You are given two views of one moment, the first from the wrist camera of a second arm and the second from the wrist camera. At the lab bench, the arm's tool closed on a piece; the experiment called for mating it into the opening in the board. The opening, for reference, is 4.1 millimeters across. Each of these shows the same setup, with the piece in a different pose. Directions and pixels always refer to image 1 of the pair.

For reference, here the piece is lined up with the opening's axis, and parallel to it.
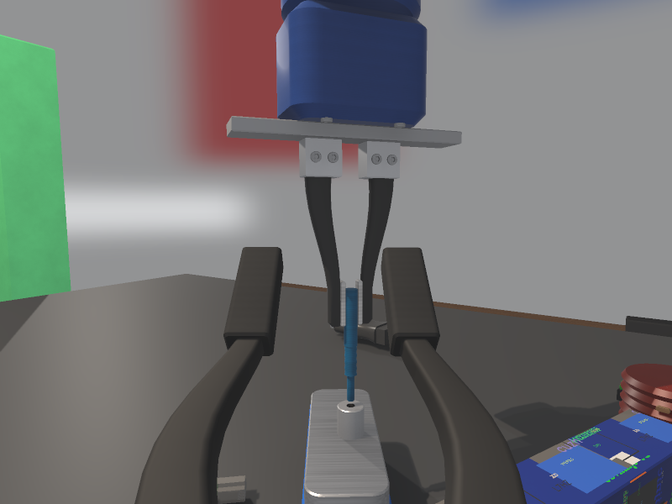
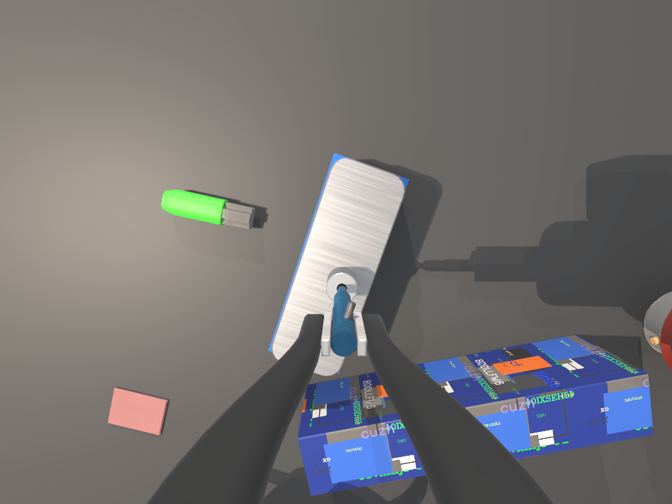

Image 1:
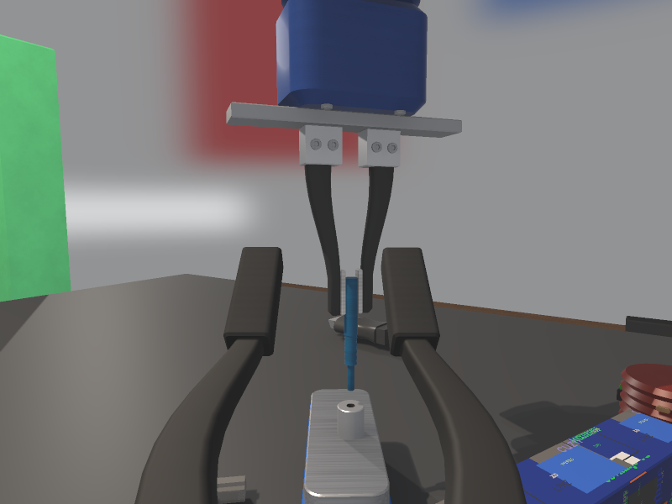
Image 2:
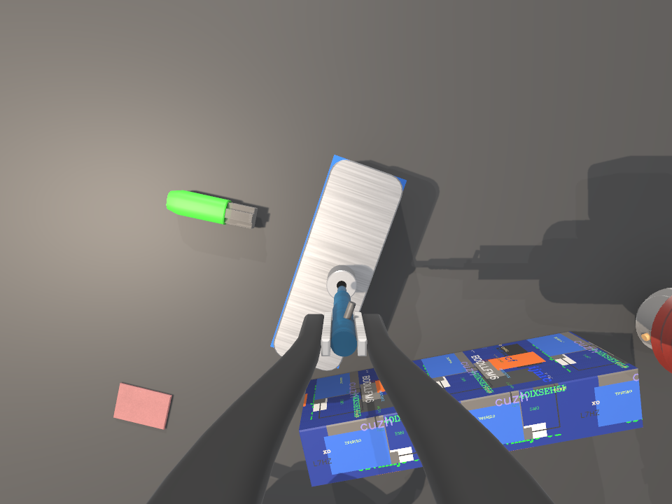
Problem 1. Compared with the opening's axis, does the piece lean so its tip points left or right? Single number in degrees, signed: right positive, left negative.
0

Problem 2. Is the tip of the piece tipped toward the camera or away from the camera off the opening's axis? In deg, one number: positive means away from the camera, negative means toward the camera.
0

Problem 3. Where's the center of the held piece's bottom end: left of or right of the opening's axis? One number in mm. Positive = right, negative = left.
0

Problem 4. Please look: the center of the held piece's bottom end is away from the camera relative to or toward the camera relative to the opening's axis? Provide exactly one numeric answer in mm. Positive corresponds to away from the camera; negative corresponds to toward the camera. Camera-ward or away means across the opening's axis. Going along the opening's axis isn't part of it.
0
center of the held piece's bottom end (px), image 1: [350, 389]
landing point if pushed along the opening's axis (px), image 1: [350, 405]

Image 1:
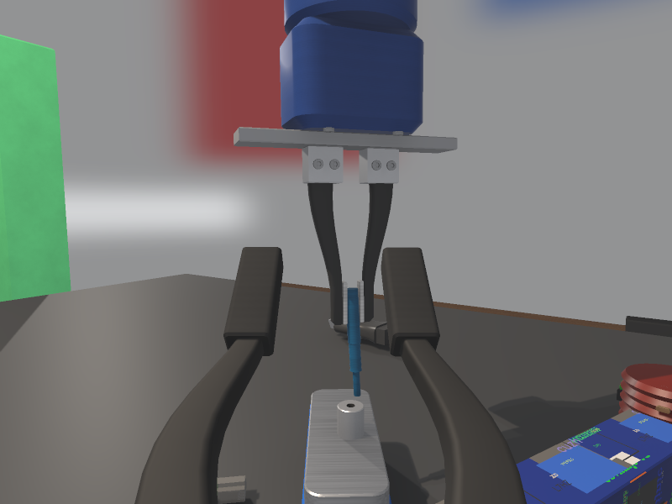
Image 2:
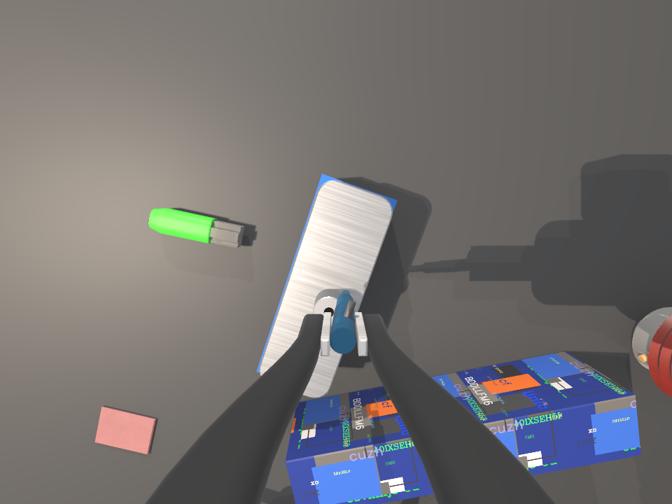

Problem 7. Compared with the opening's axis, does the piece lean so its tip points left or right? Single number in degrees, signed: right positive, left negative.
3

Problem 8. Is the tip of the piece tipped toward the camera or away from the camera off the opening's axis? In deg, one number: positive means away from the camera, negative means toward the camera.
-1

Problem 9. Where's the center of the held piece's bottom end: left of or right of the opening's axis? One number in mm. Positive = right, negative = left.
3

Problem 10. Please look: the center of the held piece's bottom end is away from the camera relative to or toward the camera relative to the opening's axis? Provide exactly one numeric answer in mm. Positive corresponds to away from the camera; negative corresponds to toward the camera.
10
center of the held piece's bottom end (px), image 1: [357, 395]
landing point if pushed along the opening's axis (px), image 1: [357, 396]

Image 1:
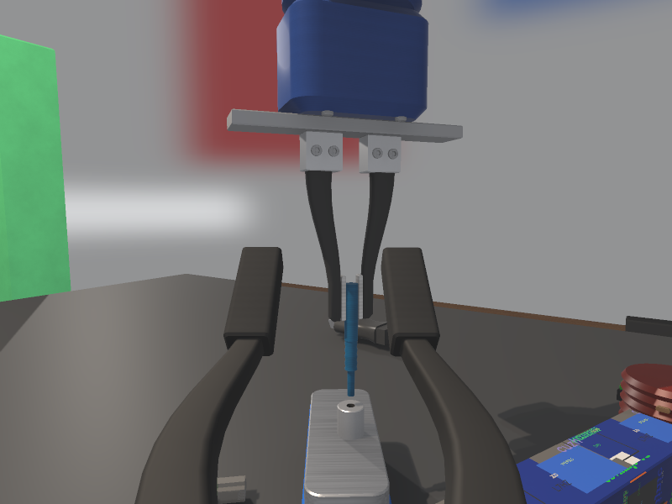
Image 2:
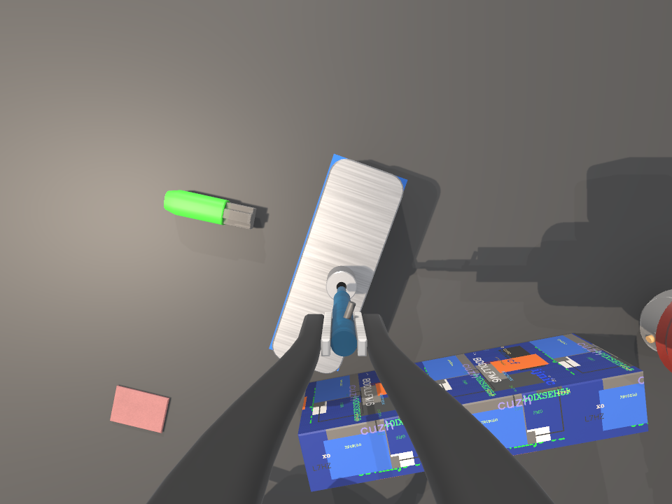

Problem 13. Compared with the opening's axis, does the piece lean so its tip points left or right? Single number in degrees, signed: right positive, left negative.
0

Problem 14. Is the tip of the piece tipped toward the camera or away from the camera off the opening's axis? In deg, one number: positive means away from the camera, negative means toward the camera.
0

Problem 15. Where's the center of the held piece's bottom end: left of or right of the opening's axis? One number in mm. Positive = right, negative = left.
0

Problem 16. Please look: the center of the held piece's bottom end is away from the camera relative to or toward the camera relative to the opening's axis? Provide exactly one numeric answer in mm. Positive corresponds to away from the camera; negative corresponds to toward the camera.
0
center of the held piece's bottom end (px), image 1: [350, 395]
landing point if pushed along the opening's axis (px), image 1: [350, 405]

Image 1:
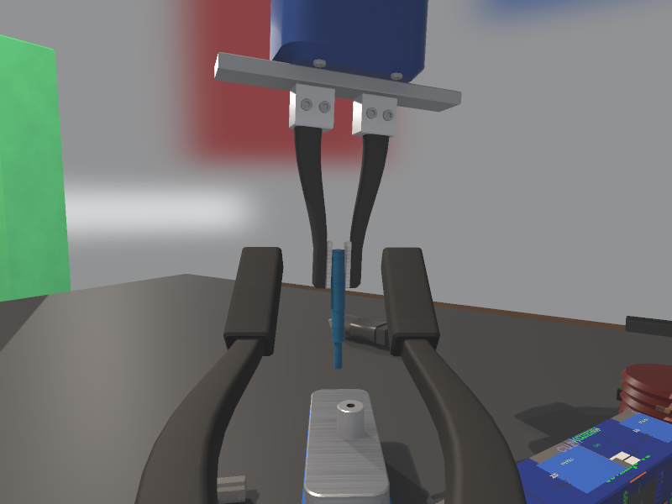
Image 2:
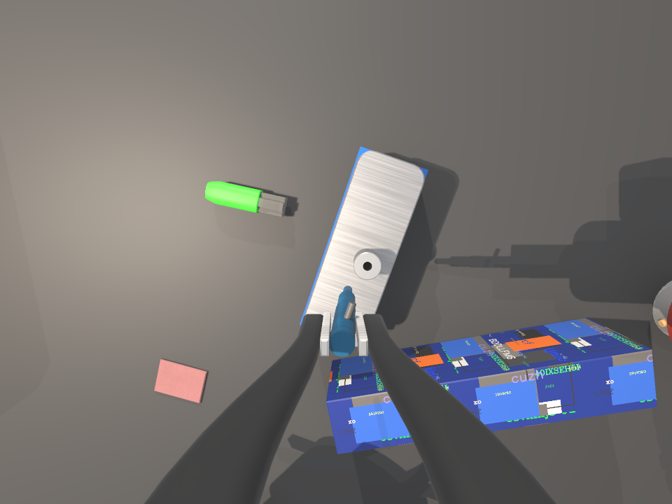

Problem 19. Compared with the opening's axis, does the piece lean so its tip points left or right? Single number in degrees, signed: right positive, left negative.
0

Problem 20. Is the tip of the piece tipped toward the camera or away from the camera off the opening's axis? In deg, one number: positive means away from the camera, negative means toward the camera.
0

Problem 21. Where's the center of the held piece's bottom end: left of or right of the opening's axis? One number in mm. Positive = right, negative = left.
-6

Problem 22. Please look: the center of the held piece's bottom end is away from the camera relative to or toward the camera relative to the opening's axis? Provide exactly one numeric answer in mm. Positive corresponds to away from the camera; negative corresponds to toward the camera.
-9
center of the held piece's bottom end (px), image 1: [338, 367]
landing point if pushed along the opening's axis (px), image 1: [338, 413]
